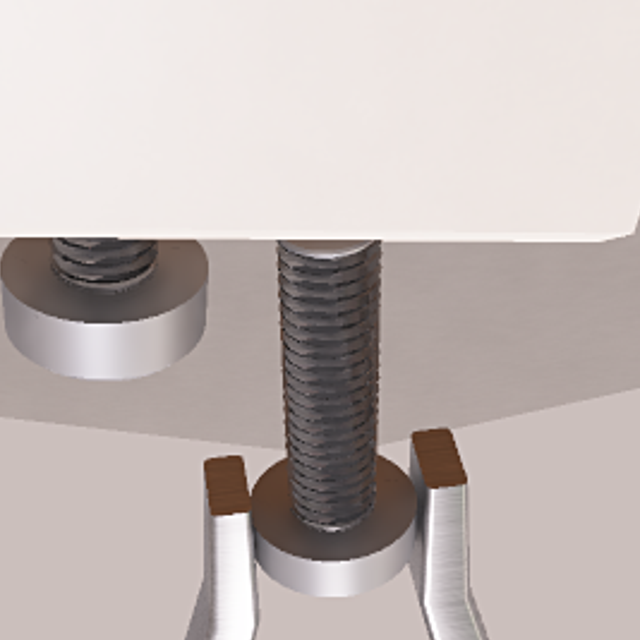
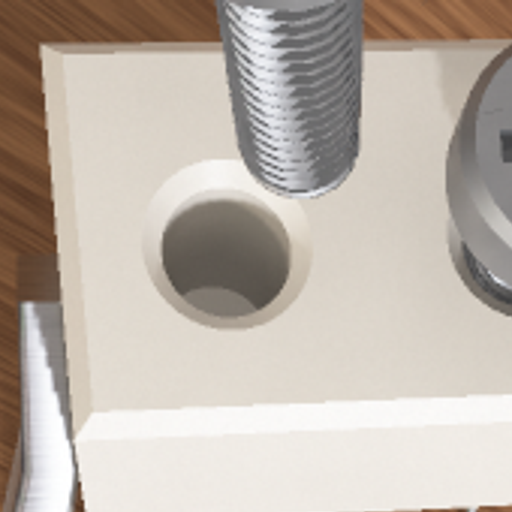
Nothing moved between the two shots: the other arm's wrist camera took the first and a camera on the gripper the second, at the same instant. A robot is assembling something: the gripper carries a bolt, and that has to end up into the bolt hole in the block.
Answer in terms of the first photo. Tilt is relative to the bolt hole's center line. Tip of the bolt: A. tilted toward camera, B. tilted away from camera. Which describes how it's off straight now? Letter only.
A
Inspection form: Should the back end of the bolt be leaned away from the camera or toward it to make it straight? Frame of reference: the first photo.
The back end should be leaned 3° toward the camera.
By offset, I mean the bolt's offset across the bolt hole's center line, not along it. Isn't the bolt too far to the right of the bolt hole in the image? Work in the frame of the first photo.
No
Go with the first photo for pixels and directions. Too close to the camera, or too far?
Too far.
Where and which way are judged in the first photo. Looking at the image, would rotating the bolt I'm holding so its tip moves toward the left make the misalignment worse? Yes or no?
Yes
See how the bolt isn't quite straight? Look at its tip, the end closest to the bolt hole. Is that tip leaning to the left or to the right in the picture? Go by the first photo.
Left
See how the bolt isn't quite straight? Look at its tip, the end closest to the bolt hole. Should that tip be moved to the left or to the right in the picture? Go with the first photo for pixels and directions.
Right
